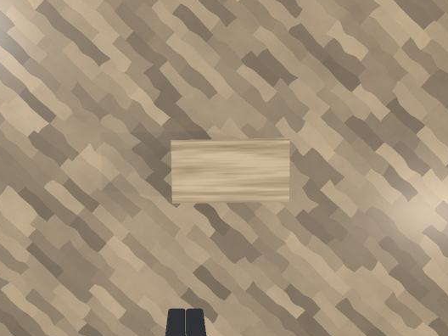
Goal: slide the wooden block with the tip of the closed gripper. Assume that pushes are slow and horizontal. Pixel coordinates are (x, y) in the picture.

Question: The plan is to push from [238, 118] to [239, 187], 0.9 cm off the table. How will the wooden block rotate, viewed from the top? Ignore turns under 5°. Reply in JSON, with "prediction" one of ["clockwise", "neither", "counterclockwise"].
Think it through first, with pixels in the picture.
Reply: In the picture, it goes mostly down.
The center of mass is at [225, 171].
The push's line passes right of the center of mass.
Pushing down, right of the center of mass, turns it clockwise.
Answer: {"prediction": "clockwise"}
